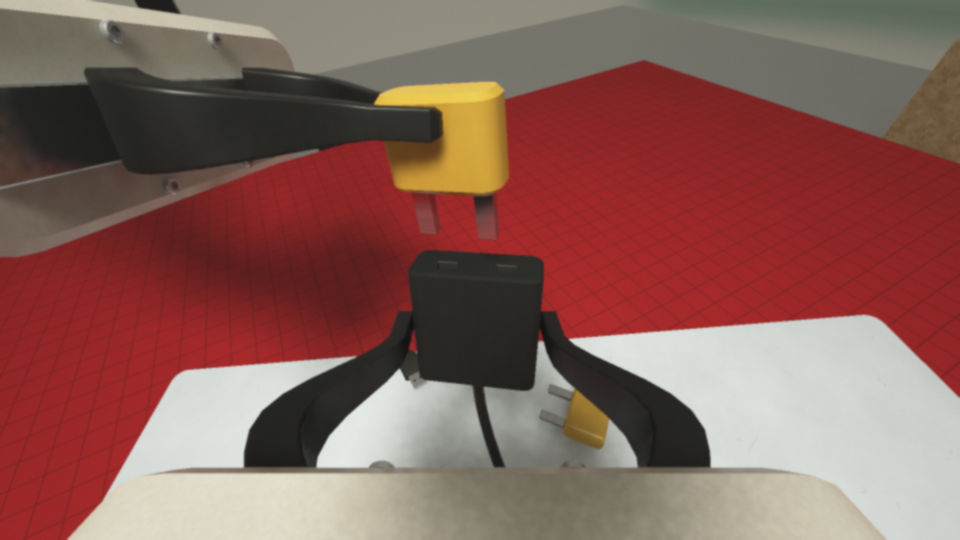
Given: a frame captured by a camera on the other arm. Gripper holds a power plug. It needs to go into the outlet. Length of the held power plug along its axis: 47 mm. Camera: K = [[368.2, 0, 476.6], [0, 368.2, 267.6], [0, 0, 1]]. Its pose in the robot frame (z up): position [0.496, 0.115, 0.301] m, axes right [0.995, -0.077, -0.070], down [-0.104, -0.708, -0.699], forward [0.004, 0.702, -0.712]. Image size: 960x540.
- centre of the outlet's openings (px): (475, 266)
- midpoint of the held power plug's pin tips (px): (459, 234)
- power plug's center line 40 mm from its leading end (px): (440, 114)
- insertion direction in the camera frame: [0.01, 0.88, 0.48]
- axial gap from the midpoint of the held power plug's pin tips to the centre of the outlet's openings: 12.2 mm
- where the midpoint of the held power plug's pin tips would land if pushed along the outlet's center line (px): (460, 265)
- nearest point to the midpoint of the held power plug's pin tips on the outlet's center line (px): (475, 235)
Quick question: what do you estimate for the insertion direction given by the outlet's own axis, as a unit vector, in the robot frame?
[-0.08, -0.29, -0.95]
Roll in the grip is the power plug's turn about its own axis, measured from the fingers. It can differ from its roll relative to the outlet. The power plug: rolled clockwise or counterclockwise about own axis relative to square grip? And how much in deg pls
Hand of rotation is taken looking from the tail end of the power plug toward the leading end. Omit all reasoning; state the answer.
clockwise, 13°
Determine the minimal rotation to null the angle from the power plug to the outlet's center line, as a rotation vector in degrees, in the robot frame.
[-7, 6, -1]
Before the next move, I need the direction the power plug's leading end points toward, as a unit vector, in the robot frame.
[0.02, -0.17, -0.98]
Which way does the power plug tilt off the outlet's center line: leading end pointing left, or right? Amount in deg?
right, 6°
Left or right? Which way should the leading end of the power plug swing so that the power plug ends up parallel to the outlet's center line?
left
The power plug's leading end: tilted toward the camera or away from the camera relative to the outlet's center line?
away
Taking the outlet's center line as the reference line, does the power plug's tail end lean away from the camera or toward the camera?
toward
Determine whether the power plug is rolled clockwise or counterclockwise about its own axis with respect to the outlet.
clockwise
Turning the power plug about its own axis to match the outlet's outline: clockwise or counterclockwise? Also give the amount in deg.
counterclockwise, 11°
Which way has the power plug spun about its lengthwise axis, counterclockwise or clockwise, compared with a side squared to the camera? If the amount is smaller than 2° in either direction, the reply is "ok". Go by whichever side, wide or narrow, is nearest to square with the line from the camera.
clockwise
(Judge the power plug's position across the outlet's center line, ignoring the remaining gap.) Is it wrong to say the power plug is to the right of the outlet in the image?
Yes
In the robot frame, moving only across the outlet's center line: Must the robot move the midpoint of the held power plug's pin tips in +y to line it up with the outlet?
no
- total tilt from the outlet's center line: 9°
